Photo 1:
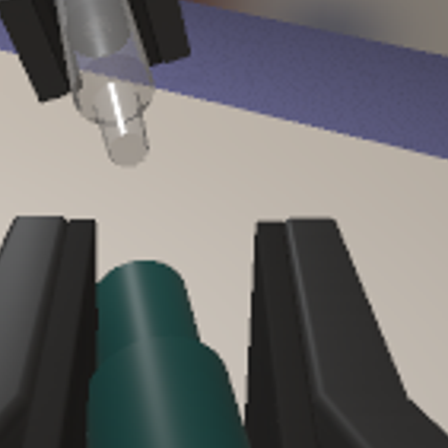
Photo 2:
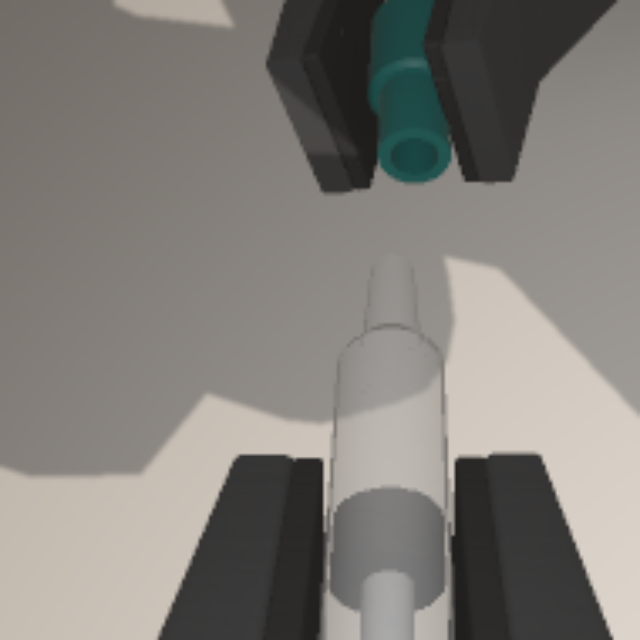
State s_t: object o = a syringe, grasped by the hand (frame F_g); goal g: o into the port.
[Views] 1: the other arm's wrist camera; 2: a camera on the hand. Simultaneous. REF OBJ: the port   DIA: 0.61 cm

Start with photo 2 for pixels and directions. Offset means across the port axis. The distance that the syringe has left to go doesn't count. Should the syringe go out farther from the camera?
Yes
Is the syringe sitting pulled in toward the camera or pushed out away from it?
Pulled in toward the camera, 3 mm.
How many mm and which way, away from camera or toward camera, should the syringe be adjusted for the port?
3 mm away from the camera.
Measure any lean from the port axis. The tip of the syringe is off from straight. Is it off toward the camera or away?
away
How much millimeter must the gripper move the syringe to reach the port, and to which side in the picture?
3 mm to the right
